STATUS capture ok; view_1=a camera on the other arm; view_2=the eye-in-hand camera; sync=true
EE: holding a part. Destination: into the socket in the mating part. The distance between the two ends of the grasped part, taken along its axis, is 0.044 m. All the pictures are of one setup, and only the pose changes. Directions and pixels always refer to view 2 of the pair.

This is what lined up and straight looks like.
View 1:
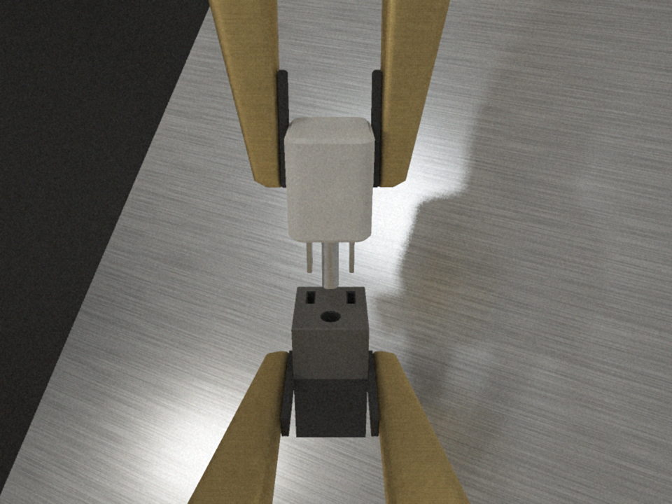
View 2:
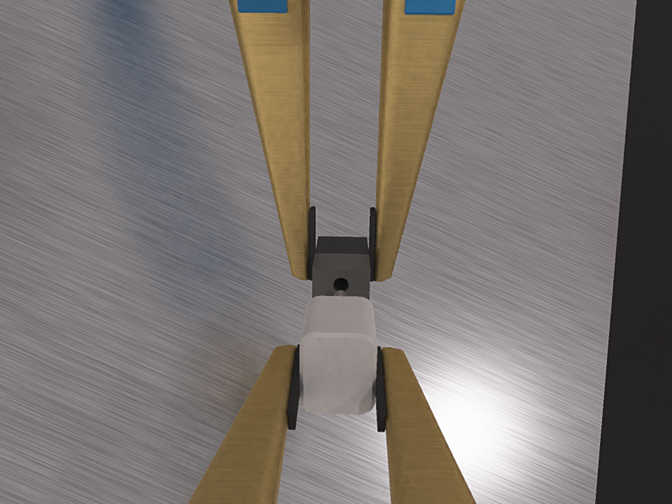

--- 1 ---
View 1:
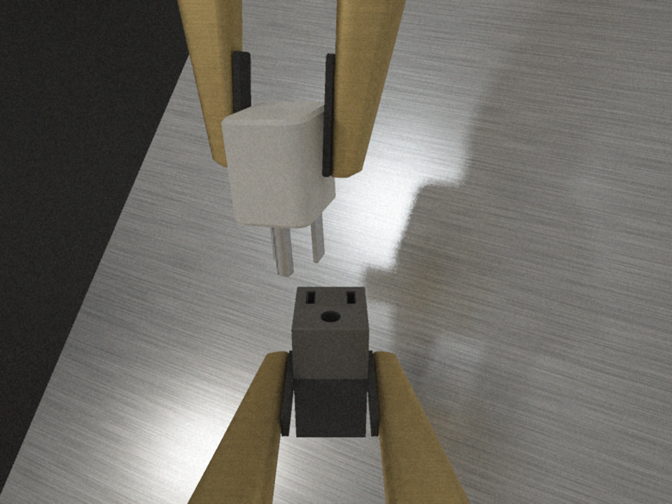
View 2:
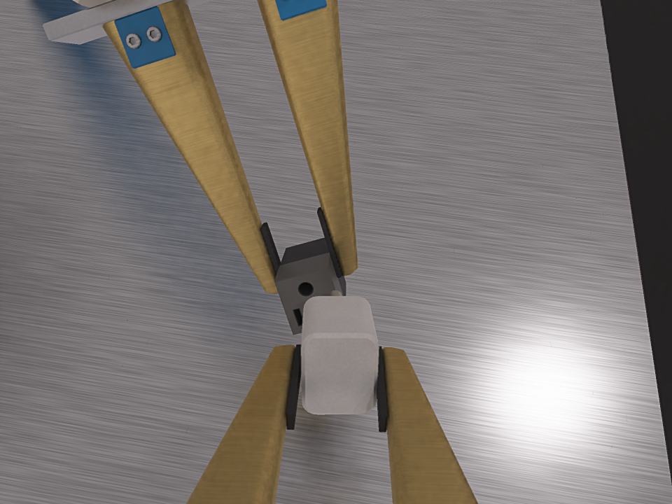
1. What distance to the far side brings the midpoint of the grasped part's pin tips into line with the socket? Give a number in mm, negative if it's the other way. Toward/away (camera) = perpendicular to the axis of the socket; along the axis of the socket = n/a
+4.7
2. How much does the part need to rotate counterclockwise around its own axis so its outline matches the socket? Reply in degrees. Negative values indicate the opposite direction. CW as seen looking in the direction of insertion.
+17

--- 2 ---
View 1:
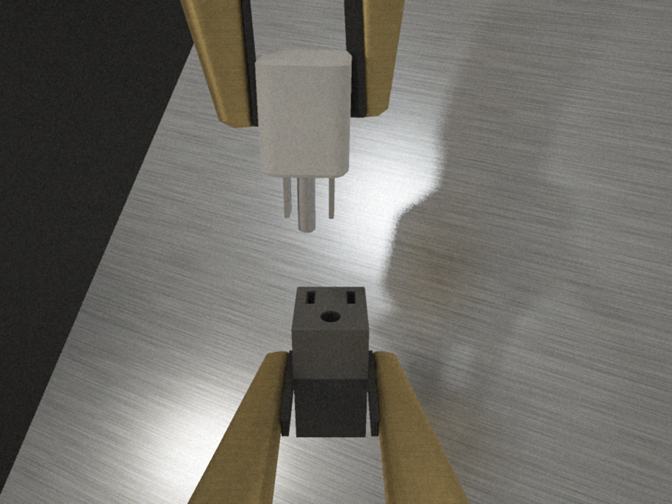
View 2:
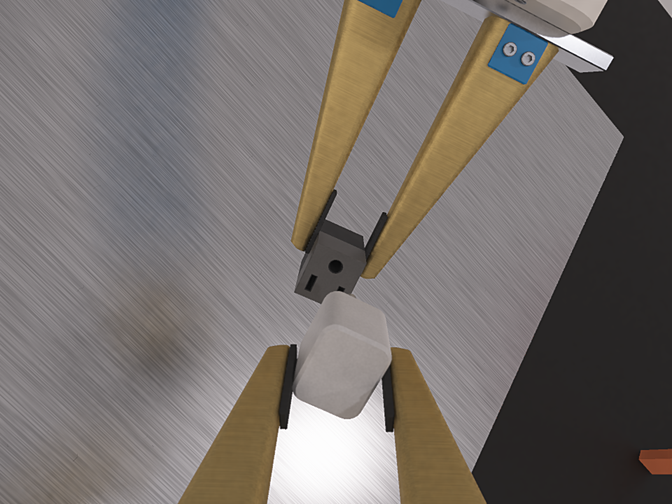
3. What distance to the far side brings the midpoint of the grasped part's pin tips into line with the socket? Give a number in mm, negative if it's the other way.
-2.4
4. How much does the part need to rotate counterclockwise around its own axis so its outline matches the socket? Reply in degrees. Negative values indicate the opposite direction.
+2
